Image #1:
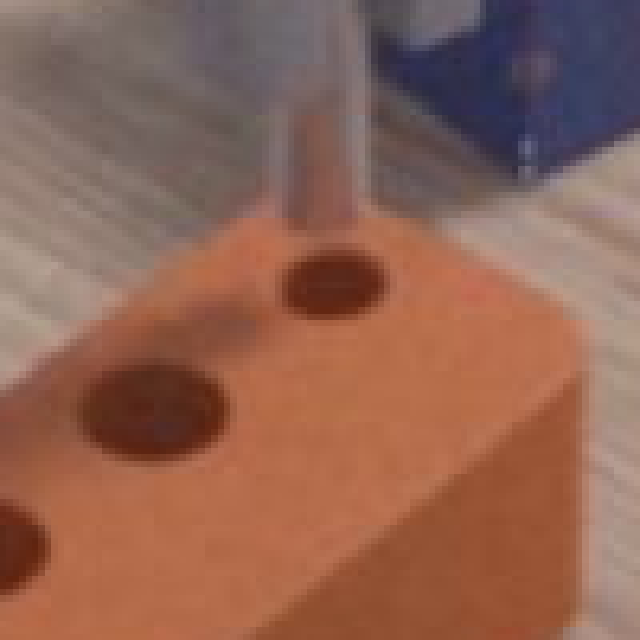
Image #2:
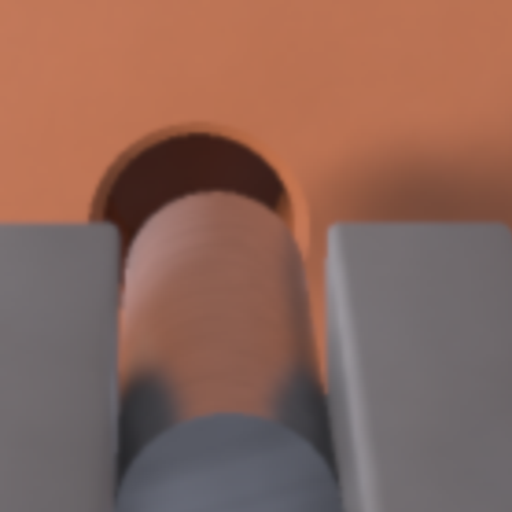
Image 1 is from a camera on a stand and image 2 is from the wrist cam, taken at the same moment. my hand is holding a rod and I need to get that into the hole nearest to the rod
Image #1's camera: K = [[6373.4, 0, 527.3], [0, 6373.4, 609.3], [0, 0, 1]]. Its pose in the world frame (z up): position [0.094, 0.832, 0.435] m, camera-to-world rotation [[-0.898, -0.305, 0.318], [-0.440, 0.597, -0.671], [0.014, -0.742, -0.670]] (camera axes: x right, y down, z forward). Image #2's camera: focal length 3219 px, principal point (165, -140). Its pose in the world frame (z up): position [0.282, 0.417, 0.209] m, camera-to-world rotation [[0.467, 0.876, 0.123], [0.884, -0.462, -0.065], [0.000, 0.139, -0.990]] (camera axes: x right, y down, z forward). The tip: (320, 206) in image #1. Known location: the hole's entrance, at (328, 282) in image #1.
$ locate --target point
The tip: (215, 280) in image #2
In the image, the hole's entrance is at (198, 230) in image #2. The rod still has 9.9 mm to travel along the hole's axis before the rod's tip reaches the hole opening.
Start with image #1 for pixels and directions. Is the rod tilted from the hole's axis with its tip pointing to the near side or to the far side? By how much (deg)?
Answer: 0°
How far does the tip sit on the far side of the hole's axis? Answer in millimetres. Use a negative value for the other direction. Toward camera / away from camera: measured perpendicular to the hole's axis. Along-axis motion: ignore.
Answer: -0.4
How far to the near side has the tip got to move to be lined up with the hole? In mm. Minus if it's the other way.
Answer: -0.4
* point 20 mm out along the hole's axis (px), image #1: (326, 122)
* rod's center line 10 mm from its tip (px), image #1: (319, 125)
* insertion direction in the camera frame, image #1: [-0.01, 0.74, 0.67]
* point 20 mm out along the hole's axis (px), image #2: (202, 333)
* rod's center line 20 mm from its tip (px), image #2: (221, 395)
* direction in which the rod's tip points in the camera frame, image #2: [0.00, -0.14, 0.99]
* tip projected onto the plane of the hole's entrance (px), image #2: (212, 232)
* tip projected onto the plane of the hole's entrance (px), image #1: (321, 284)
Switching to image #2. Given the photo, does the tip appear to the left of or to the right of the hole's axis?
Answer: right
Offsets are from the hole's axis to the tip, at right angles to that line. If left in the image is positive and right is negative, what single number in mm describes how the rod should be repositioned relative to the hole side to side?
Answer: +0.8 mm
